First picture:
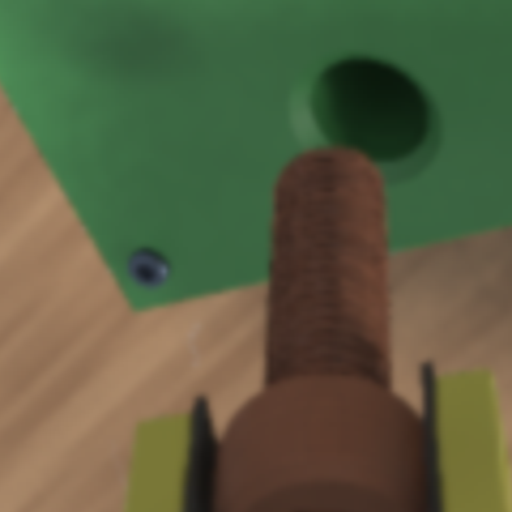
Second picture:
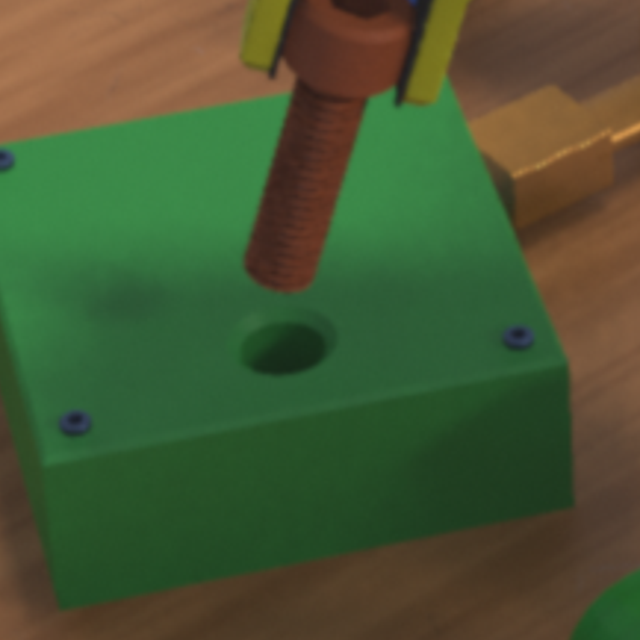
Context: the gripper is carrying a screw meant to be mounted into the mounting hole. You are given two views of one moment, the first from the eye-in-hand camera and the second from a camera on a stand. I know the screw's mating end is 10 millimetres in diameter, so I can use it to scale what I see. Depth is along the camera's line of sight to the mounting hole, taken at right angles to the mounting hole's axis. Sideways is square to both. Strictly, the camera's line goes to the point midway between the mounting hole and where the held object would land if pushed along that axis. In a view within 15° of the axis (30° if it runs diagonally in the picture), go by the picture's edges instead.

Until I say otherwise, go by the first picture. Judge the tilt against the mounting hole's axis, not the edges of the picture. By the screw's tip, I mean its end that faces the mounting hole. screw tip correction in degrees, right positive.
14
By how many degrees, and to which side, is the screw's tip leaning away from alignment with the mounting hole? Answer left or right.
14 degrees, left
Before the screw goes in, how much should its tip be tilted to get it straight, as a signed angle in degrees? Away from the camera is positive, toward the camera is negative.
-9°
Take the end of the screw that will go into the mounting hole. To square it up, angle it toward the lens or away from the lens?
Toward the lens
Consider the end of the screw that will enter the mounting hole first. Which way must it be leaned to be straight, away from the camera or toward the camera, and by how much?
Toward the camera, 9°
